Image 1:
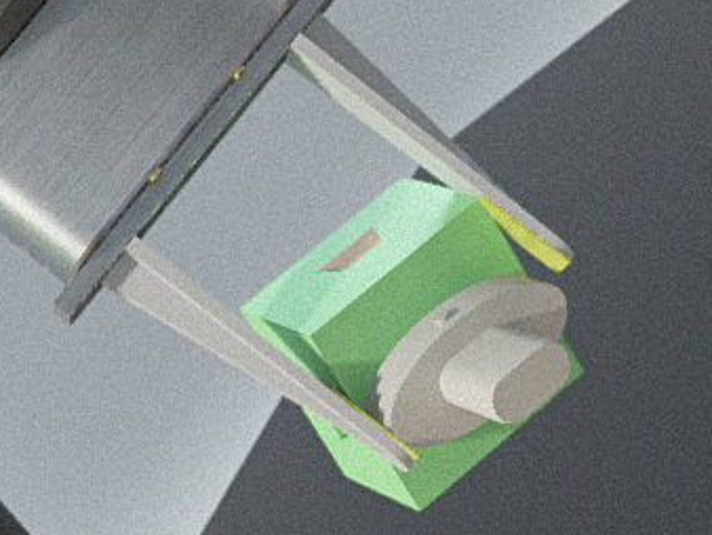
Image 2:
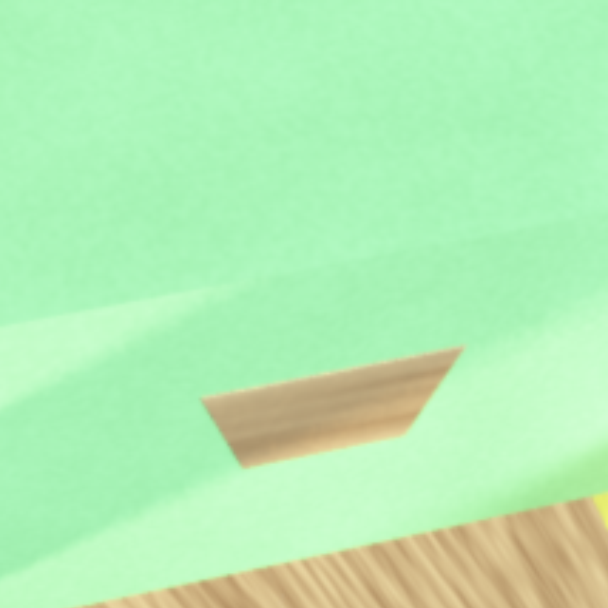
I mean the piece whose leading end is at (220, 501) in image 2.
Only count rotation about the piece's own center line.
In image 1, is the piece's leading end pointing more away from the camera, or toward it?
toward
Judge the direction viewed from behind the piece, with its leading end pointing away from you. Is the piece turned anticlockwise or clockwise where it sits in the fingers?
anticlockwise
